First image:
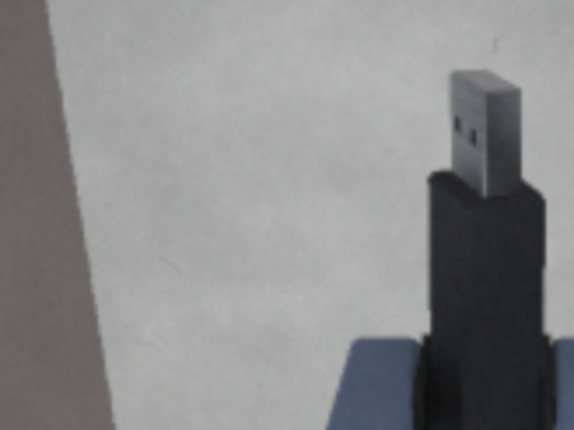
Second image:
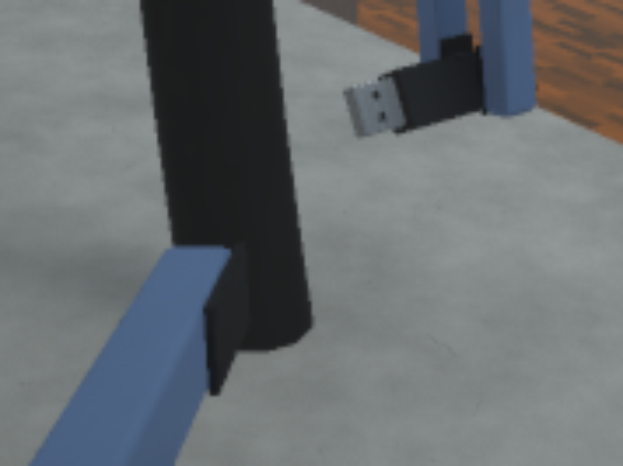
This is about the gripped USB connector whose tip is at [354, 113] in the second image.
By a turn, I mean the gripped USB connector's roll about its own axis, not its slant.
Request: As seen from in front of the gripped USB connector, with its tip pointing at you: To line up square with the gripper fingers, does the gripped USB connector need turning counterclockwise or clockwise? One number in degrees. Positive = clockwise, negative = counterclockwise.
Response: 19.5

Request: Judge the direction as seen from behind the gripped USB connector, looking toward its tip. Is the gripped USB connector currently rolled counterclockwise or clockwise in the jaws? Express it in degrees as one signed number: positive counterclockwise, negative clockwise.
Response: -19.5
